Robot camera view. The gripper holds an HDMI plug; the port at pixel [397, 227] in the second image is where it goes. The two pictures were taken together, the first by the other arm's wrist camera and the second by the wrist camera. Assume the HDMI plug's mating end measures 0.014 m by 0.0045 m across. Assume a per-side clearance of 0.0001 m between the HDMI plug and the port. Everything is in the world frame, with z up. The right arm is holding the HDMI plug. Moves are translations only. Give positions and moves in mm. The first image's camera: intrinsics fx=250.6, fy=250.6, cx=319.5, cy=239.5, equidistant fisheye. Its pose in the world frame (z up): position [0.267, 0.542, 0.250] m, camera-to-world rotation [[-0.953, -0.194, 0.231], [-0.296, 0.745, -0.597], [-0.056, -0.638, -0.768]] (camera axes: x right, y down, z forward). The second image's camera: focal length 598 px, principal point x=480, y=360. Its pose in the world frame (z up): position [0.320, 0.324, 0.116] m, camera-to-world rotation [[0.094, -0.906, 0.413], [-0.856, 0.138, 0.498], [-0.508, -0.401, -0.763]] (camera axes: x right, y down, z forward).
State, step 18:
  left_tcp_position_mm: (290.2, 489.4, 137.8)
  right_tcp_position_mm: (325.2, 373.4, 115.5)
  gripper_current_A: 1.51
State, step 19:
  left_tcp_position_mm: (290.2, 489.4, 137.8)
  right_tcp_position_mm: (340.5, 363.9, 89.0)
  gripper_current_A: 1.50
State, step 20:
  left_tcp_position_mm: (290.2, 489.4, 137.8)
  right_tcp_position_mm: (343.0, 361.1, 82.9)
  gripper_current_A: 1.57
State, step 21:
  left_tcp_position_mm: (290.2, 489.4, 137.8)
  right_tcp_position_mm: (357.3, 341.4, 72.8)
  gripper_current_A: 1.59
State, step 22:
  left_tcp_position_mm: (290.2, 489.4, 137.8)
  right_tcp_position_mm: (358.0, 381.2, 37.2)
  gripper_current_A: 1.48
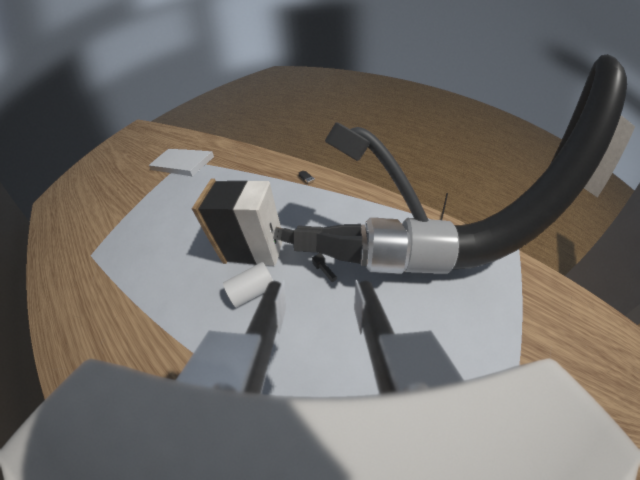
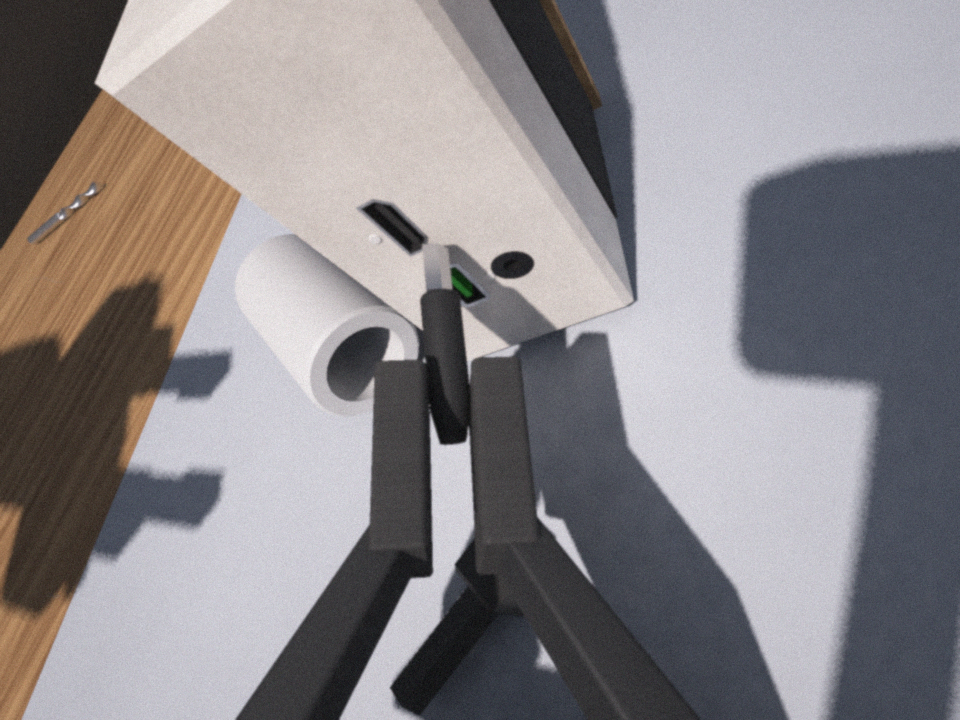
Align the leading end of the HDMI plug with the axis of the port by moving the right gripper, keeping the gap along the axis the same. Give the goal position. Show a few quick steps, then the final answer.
Now at (358.0, 381.2, 37.2)
Move by (-0.3, 1.5, 9.5)
x: 358.0 - 0.3 = 357.7
y: 381.2 + 1.5 = 382.7
z: 37.2 + 9.5 = 46.7
So: (357.7, 382.7, 46.7)
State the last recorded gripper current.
1.48 A
